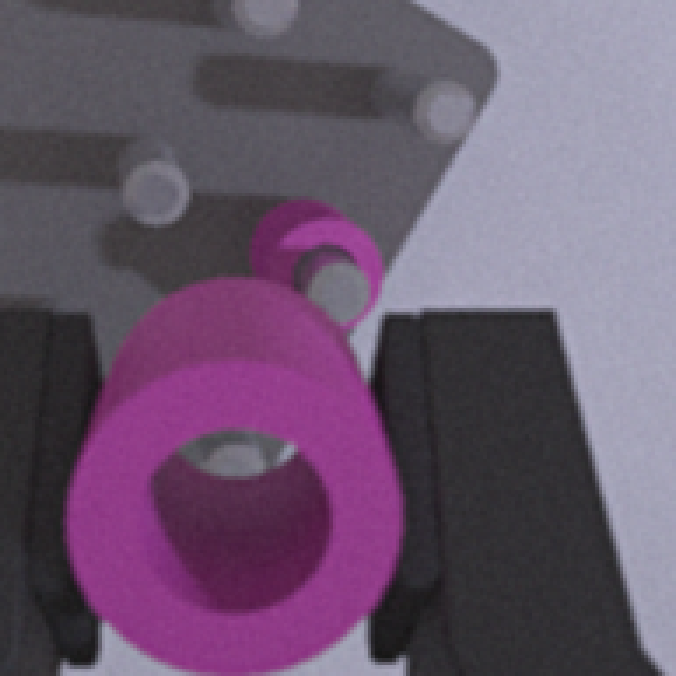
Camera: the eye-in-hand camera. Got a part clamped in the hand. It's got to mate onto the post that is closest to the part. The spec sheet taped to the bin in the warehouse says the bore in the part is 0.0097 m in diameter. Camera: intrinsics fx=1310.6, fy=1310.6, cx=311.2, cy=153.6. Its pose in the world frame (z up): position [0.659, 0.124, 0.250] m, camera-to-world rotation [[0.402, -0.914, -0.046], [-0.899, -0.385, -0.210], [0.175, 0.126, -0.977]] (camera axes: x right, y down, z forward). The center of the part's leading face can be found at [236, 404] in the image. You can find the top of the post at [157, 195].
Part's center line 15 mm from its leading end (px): [235, 494]
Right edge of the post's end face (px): [178, 194]
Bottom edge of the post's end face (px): [157, 216]
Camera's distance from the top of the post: 16.8 cm
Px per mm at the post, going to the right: 7.9
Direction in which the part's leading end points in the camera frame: [-0.05, -0.13, 0.99]
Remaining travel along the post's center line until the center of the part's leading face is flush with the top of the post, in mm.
Can't tell exactly when looking along the axis: probably 83 to 101 mm. A look from the side would help.
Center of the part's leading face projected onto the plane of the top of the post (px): [157, 194]
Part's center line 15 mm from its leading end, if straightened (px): [270, 492]
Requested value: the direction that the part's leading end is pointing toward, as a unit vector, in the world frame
[0.05, -0.11, -0.99]
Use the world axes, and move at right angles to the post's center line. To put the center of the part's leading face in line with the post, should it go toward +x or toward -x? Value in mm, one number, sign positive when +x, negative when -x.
0
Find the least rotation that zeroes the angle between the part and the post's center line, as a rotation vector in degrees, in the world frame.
[6, 3, 0]
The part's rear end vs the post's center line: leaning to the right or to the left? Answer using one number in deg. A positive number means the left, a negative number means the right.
7
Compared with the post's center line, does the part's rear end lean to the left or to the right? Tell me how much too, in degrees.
Left, 7°
